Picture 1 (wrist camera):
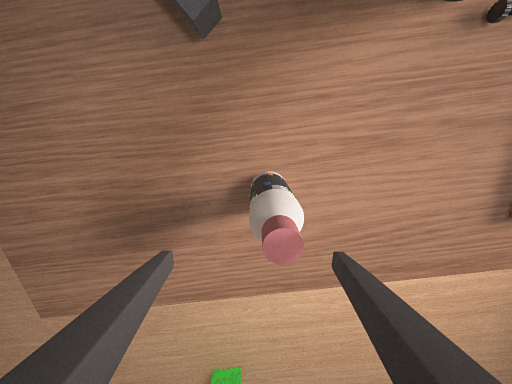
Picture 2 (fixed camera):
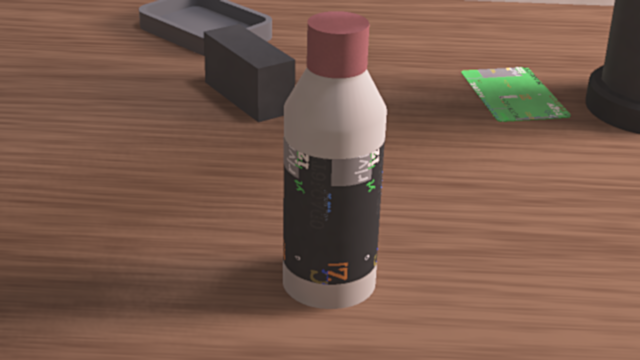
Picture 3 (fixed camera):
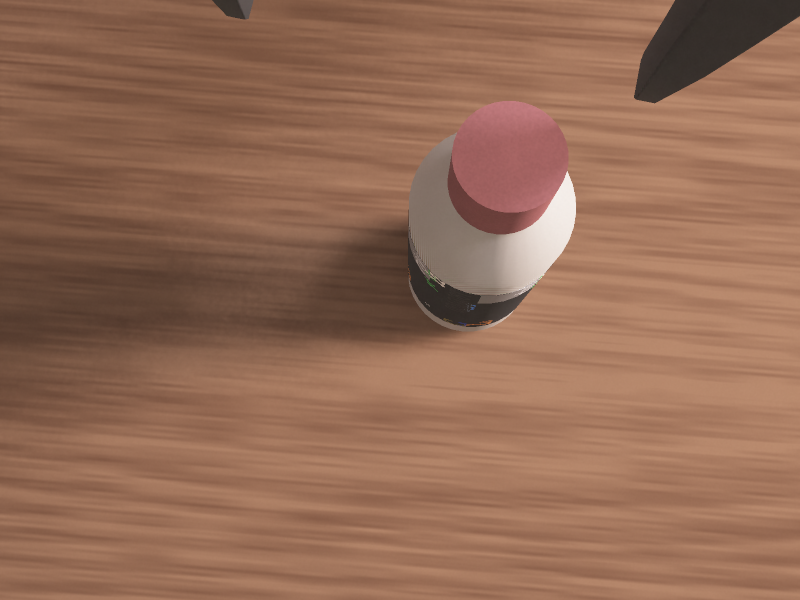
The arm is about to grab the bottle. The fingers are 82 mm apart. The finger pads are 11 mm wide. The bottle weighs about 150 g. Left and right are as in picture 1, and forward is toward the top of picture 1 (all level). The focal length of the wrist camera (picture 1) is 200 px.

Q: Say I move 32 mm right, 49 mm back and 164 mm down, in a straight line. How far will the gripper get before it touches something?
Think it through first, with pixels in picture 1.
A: Path of the gripper's tip: (253, 258) to (277, 216)
Height above the table: 172 mm to 8 mm
After 161 mm, the body of the gripper hits the bottle at (280, 213).
Answer: About 161 mm
